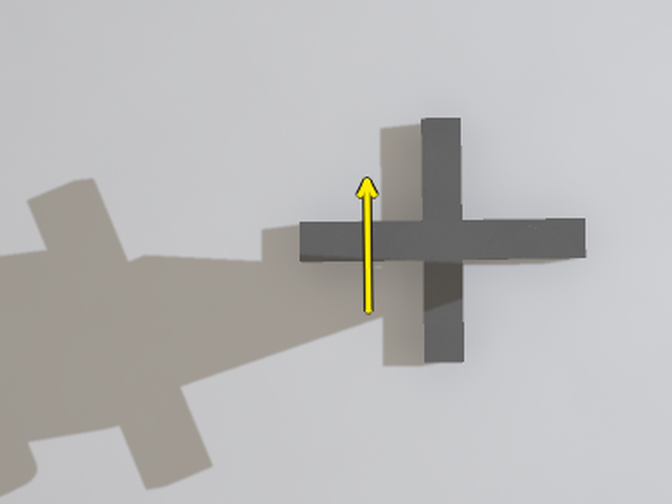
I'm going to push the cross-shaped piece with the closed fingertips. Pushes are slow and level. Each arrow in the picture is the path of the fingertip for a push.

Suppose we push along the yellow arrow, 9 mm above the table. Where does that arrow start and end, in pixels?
From (368, 310) to (366, 181)

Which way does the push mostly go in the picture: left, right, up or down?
up

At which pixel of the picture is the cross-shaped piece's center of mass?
(442, 240)

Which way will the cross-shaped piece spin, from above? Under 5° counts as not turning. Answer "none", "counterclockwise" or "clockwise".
clockwise
